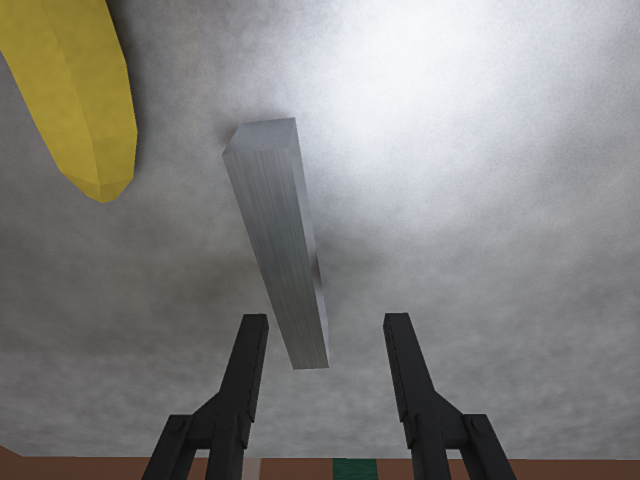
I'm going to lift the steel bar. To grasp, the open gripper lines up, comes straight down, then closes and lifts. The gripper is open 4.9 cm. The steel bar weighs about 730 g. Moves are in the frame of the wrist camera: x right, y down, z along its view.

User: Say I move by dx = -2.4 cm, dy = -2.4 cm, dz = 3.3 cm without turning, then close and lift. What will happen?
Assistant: It's held firmly, and lifts cleanly.

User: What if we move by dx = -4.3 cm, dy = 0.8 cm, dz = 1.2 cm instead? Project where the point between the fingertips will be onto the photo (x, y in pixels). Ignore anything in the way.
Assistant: (232, 331)

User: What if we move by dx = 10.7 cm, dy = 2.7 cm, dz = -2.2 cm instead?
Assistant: (633, 414)

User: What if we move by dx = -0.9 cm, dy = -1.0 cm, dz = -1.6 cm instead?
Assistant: (301, 304)
